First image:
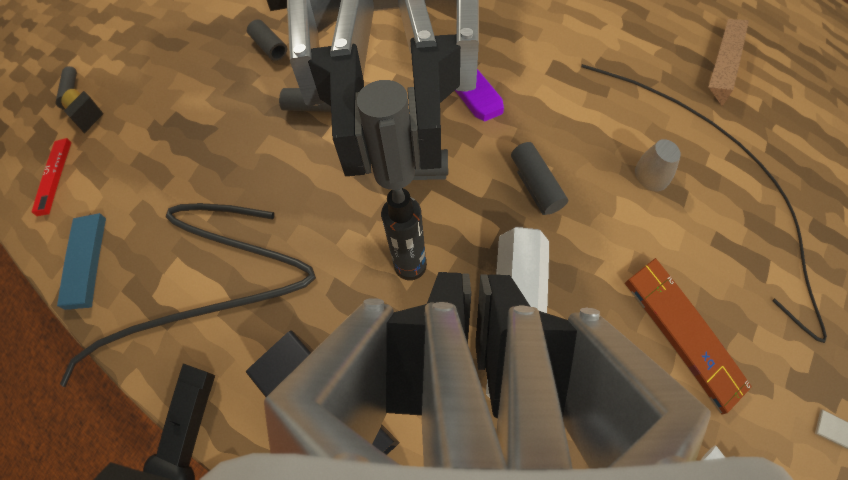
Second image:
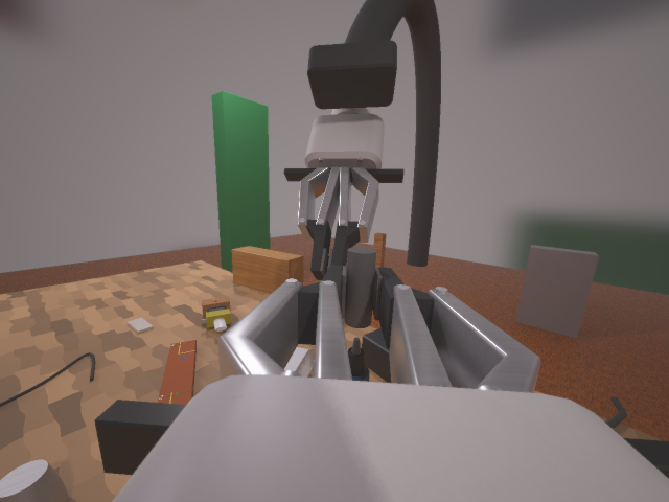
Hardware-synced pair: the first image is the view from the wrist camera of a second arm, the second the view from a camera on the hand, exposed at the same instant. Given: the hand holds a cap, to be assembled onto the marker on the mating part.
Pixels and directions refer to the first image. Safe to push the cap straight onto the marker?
Yes. It's lined up and straight, so guide it straight on.
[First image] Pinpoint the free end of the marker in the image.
(396, 187)
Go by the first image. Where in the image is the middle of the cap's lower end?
(394, 172)
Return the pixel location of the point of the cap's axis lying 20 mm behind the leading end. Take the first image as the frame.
(388, 139)
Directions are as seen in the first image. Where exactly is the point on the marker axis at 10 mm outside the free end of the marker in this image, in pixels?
(394, 173)
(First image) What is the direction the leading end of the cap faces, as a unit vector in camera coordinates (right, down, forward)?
[0.04, 0.41, 0.91]
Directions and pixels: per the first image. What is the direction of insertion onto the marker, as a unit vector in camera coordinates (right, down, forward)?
[0.04, 0.41, 0.91]
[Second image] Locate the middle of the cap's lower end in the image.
(357, 322)
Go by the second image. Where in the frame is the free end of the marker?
(356, 338)
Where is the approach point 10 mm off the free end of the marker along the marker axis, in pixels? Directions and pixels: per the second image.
(357, 322)
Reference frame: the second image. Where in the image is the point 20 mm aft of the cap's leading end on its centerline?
(359, 288)
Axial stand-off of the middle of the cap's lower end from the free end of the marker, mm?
10.3 mm
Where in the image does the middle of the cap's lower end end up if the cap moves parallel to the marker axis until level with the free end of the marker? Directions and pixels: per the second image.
(356, 338)
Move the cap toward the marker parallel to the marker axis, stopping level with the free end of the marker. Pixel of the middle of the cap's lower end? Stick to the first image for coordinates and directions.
(397, 187)
